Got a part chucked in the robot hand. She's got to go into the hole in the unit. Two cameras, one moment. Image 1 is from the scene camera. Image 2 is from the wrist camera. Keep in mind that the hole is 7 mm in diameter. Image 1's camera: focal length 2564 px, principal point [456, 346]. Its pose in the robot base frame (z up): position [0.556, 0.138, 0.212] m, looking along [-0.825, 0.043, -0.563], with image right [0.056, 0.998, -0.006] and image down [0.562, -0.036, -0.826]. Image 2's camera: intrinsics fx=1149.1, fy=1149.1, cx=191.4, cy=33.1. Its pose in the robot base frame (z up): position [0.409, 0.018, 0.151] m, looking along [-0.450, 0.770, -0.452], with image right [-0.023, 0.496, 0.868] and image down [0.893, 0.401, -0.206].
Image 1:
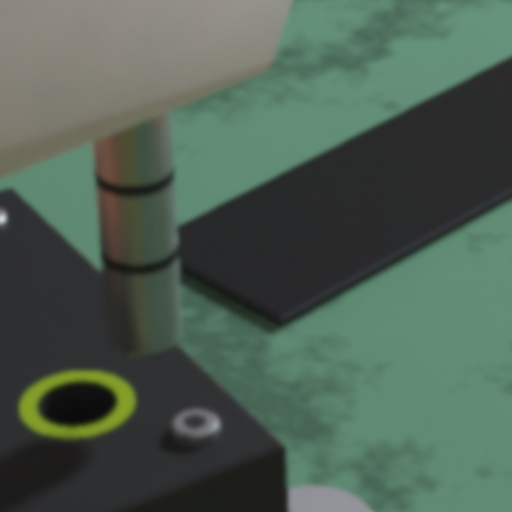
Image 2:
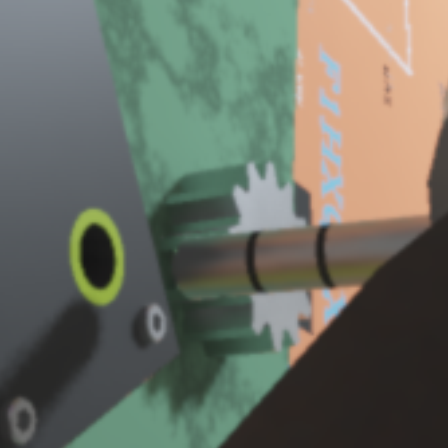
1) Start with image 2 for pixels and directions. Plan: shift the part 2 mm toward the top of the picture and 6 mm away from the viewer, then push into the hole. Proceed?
No. That move goes the wrong way. Swing the part's tail end 2° toward the top of the picture, pivoting on its leading end. Shift the part 2 mm toward the top of the picture and 6 mm toward the viewer. Then push it straight in.
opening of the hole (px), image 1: [77, 404]
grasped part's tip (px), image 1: [144, 341]
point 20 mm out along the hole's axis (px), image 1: [55, 203]
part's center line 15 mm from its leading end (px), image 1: [135, 191]
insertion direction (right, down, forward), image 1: [0.01, 0.83, 0.56]
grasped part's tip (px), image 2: [181, 268]
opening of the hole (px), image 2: [97, 256]
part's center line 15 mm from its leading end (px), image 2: [313, 257]
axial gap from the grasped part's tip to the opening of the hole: 7 mm
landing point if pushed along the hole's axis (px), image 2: [129, 275]
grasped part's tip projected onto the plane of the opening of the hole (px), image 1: [150, 404]
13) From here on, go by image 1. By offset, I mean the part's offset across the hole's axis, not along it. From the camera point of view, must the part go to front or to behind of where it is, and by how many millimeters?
To behind, 1 mm
